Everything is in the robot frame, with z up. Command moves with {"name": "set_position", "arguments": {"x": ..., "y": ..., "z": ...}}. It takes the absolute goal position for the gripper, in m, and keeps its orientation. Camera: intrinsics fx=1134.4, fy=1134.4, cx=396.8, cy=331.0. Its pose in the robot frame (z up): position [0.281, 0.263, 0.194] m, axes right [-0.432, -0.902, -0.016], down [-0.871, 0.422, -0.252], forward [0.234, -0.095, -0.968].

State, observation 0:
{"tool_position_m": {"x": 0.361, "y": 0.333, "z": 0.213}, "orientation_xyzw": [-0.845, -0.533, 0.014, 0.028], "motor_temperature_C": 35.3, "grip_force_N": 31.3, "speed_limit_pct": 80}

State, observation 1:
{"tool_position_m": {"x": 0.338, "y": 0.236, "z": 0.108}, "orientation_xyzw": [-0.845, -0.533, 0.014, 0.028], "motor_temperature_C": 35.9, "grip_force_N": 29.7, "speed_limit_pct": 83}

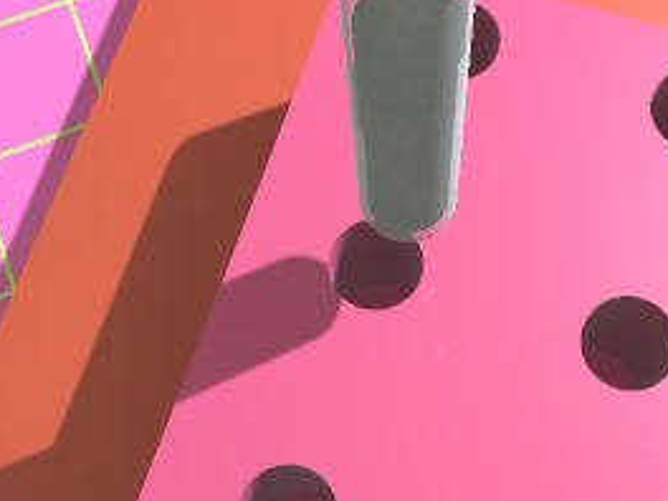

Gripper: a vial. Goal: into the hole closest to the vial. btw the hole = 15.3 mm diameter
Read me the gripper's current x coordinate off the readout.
0.338
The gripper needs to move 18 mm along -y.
{"name": "set_position", "arguments": {"x": 0.338, "y": 0.218, "z": 0.108}}
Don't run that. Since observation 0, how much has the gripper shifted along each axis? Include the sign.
{"x": -0.023, "y": -0.097, "z": -0.105}
